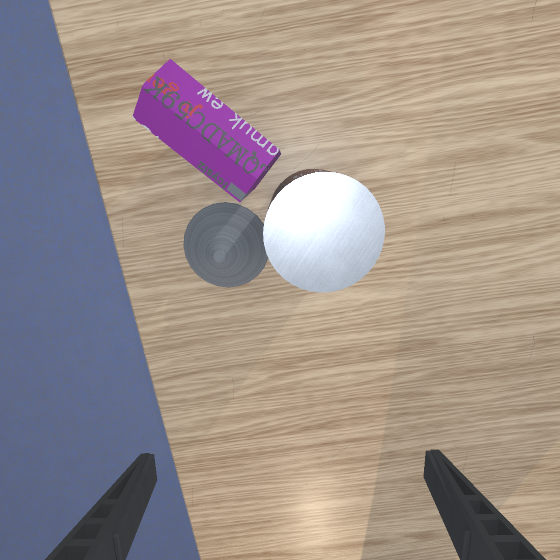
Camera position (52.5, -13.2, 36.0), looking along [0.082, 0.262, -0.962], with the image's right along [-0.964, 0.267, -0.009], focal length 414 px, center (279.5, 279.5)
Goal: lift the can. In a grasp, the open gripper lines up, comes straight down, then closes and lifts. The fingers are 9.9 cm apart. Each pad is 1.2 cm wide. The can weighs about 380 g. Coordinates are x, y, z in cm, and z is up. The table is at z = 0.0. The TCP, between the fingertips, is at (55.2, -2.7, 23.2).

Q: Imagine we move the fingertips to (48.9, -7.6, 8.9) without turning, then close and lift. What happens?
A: A finger hits the can on the way in.
